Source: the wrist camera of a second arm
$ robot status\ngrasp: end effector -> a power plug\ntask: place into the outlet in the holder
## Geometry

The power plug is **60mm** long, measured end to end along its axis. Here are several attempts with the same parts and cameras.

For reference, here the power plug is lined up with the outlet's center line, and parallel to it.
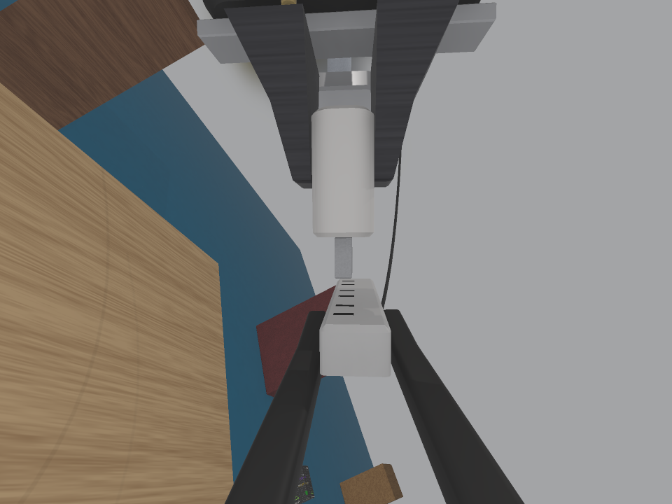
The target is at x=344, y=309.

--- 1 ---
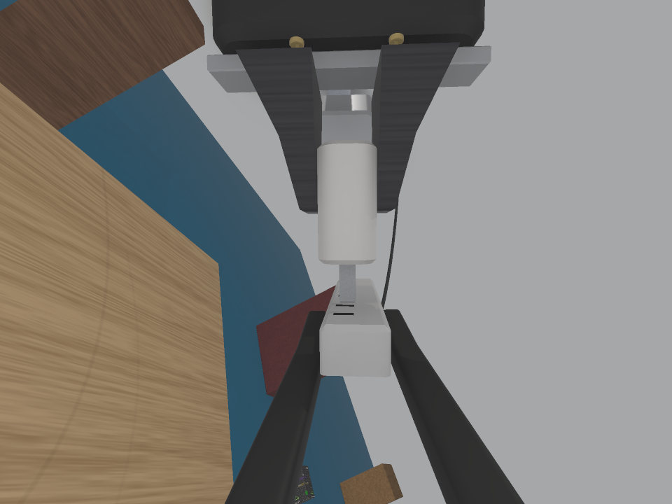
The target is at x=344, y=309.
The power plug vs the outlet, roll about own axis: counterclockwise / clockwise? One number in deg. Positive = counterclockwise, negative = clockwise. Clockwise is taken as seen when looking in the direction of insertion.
2

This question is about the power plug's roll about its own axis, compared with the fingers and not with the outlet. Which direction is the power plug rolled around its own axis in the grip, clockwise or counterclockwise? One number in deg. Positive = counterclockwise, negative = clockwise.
0

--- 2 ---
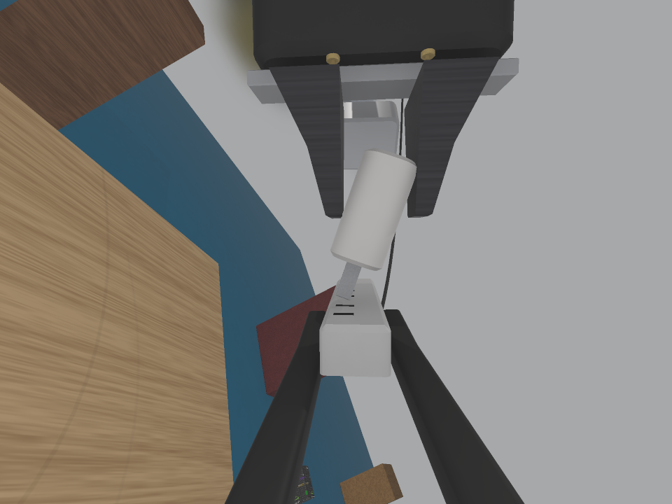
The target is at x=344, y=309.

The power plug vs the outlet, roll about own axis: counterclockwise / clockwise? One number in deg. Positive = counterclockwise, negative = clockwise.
0

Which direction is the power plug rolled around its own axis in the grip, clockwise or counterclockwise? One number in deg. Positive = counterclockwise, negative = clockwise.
0

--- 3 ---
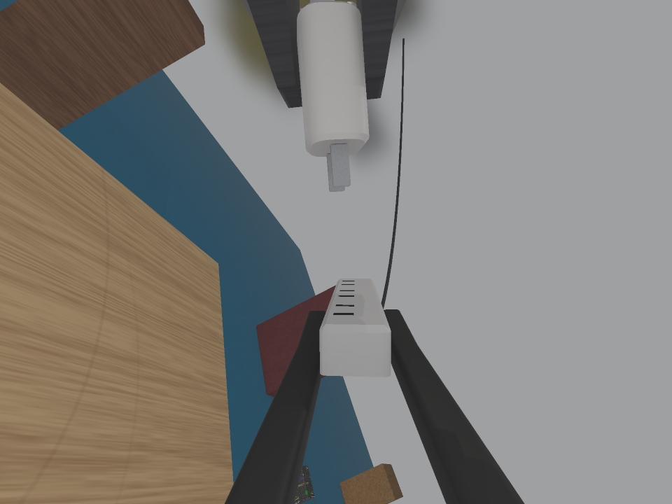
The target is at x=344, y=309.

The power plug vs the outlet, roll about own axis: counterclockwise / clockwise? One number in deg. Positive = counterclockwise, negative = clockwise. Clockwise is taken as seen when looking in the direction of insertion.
12

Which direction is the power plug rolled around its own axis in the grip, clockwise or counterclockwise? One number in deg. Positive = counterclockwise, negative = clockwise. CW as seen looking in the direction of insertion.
12

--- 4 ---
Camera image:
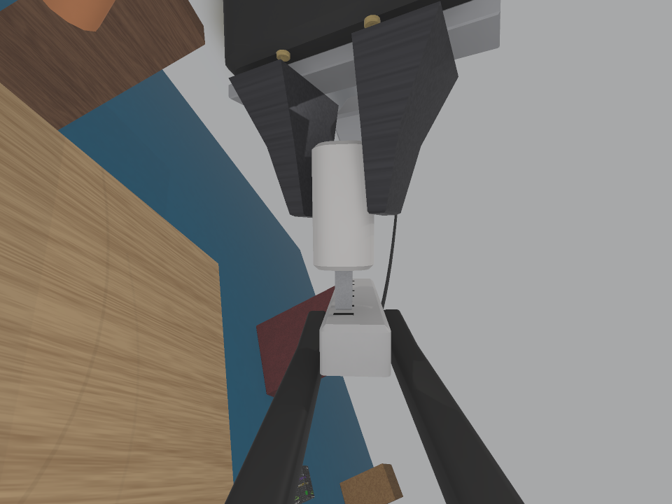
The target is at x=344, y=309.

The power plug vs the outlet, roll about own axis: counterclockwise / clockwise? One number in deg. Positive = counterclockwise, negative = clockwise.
0

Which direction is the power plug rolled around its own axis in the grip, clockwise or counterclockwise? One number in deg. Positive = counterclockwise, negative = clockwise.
25

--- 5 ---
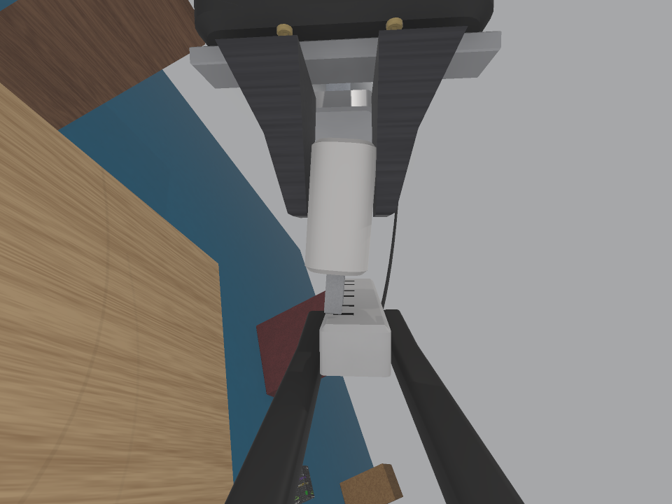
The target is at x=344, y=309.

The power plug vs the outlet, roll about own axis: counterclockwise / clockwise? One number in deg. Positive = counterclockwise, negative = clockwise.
0

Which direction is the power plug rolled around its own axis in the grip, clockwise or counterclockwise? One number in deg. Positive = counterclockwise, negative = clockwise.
0

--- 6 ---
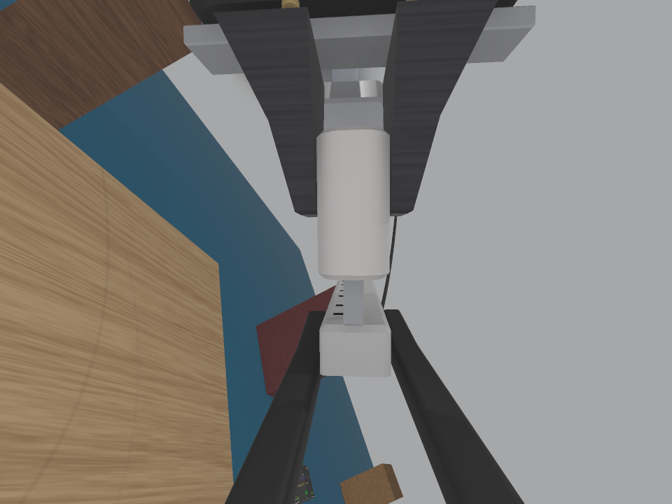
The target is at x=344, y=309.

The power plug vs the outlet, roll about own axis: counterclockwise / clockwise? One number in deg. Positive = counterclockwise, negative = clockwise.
0

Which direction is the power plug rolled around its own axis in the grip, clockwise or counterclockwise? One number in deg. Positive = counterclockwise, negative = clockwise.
0

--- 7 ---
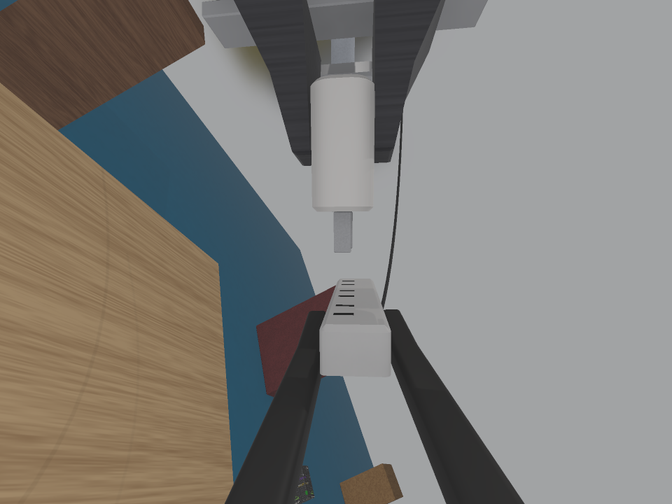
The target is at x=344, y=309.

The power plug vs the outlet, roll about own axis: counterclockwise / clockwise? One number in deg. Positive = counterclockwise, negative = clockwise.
-2

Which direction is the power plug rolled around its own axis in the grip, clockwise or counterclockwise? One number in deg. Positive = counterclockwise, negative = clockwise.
0
